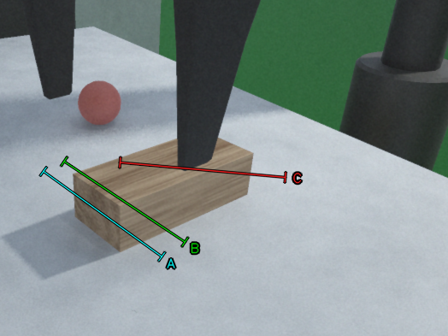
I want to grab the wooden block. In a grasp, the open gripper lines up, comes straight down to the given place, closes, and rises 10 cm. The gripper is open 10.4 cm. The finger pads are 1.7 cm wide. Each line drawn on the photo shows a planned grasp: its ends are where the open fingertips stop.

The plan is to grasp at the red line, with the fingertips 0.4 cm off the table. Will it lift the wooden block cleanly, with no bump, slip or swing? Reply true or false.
false
